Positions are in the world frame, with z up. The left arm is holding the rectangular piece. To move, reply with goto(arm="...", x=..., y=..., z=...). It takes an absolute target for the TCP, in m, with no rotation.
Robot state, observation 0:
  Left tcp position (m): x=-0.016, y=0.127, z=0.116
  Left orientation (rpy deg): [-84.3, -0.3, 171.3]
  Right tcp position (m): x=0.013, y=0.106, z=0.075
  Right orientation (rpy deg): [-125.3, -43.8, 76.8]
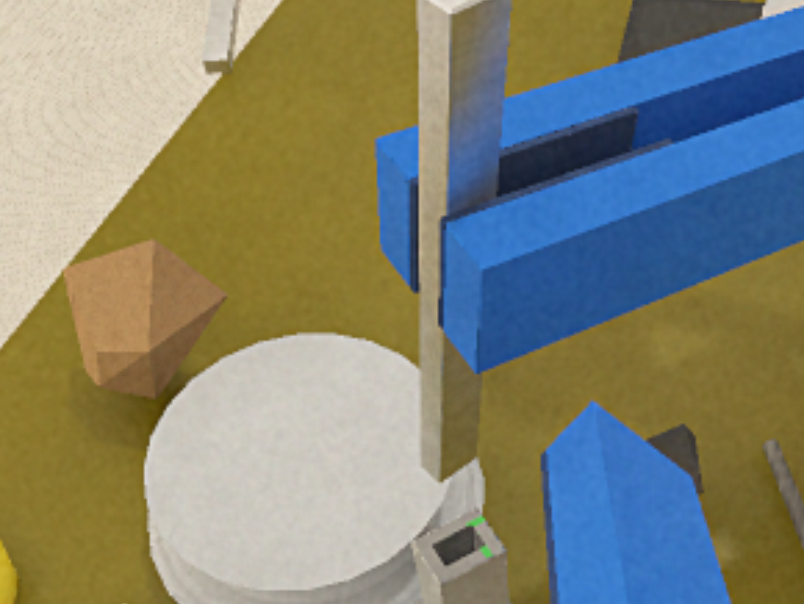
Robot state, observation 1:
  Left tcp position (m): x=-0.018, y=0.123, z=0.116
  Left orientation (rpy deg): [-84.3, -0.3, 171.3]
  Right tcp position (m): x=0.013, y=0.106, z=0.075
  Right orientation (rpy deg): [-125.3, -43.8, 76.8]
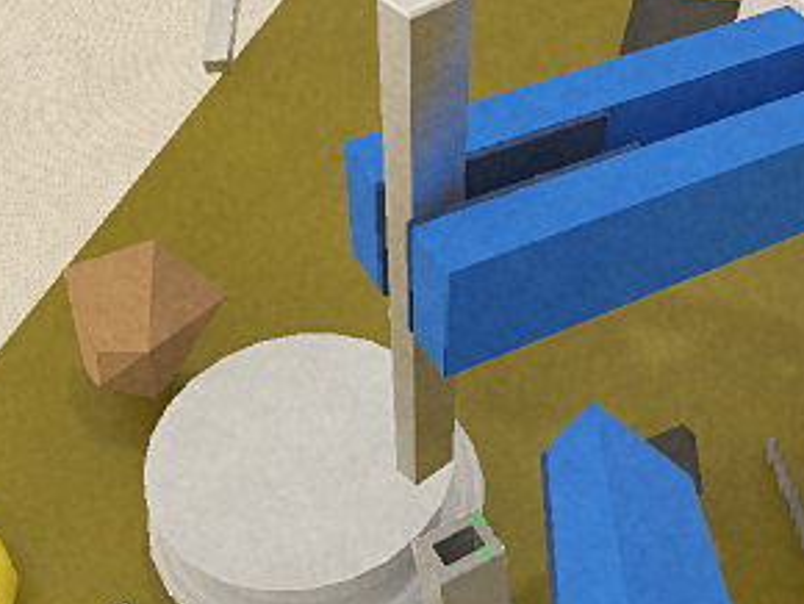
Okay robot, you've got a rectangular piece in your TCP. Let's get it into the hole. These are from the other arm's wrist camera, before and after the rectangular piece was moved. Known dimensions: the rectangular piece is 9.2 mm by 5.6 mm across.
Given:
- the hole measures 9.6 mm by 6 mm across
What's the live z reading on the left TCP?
0.116 m
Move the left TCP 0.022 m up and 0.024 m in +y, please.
goto(arm="left", x=-0.018, y=0.147, z=0.138)
